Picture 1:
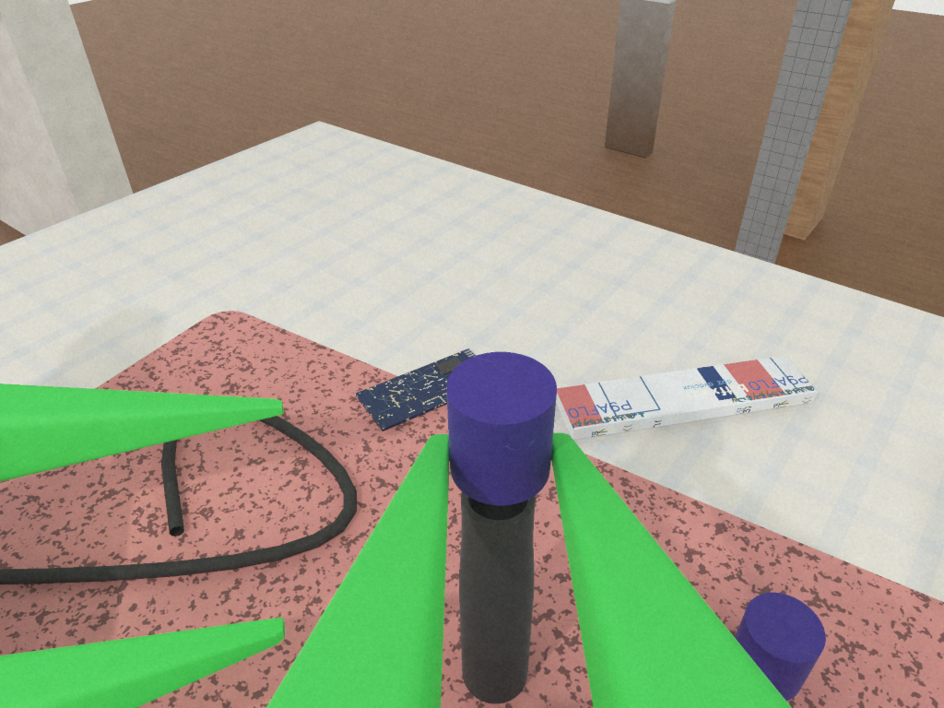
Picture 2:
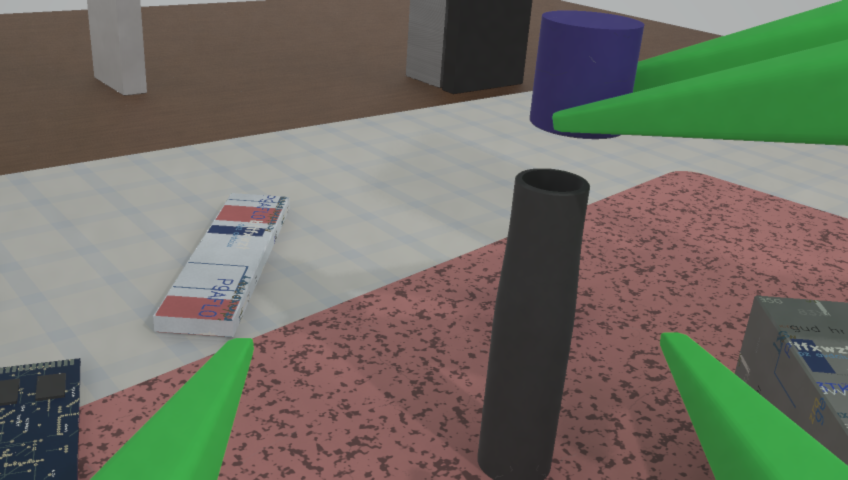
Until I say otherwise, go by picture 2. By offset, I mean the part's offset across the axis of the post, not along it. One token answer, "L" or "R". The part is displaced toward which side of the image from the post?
R
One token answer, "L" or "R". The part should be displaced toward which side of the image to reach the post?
L
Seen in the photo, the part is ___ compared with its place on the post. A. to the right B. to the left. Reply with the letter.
A
